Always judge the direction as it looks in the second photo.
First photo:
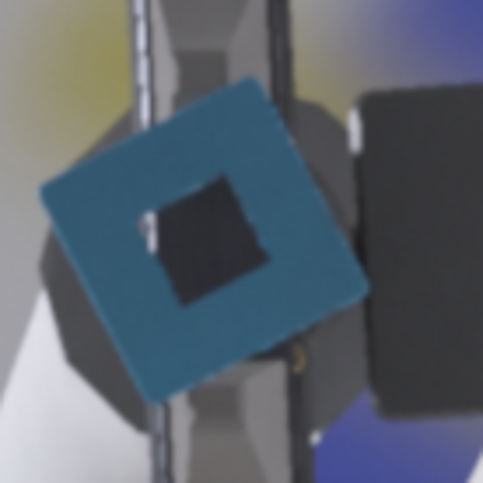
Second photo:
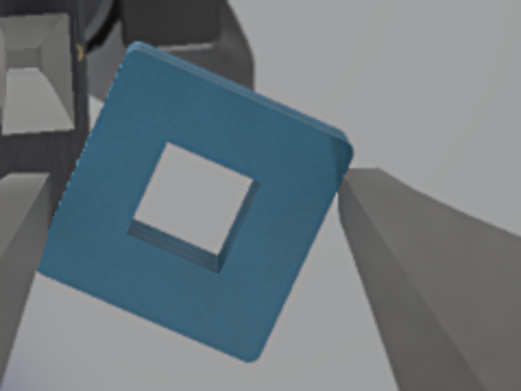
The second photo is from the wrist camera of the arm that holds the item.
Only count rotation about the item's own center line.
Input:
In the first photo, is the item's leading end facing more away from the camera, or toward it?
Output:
toward
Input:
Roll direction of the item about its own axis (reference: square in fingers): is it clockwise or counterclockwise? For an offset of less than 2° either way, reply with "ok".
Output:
clockwise
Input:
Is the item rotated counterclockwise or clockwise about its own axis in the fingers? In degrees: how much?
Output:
clockwise, 25°
